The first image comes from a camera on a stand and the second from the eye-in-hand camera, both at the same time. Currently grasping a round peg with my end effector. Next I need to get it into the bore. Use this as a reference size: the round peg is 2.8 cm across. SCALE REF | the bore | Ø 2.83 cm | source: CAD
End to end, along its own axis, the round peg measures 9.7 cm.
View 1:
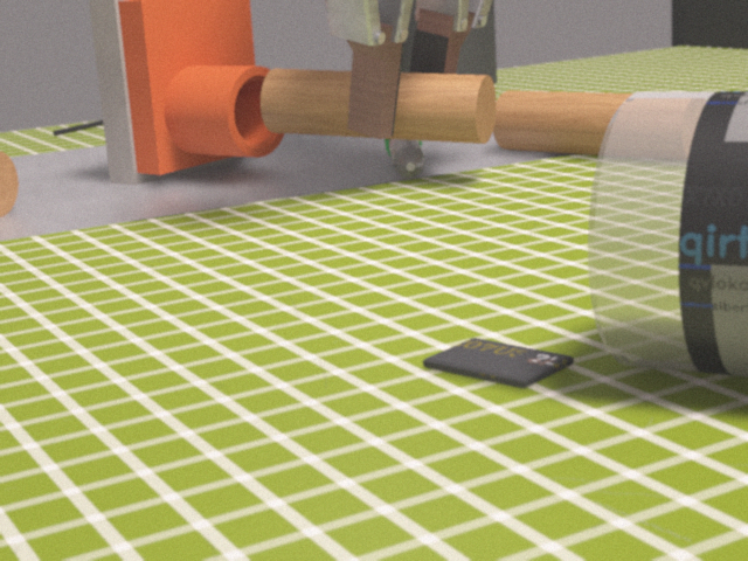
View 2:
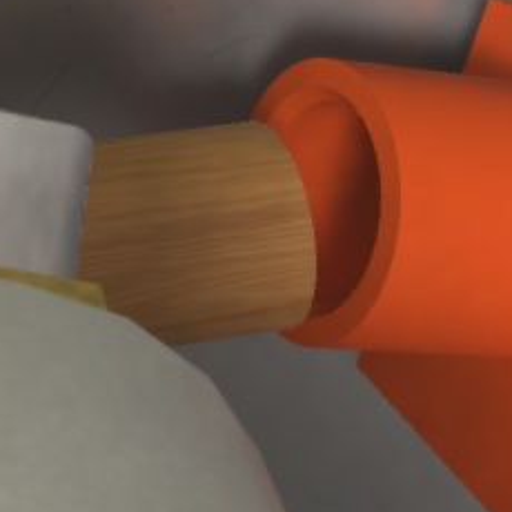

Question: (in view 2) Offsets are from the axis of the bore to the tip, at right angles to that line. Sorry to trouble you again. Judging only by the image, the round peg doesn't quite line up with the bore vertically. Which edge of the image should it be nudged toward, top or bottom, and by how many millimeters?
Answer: Top, 4 mm
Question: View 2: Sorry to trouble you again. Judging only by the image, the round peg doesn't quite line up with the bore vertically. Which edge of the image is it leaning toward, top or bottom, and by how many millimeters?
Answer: Bottom, 4 mm
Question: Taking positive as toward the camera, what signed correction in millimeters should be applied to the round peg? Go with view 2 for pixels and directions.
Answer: -4 mm
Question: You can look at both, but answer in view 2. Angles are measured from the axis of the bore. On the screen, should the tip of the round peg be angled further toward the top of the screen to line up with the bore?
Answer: No
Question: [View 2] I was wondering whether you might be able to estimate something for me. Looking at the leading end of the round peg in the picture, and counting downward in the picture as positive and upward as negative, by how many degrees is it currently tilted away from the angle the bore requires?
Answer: -12°
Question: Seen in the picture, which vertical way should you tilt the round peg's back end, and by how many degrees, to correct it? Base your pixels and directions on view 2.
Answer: Up, 12°
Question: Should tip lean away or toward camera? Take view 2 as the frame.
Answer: away
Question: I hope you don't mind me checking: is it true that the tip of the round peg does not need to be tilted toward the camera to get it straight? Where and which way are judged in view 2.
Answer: Yes
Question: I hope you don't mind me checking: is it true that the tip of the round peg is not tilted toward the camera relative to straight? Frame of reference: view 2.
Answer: No
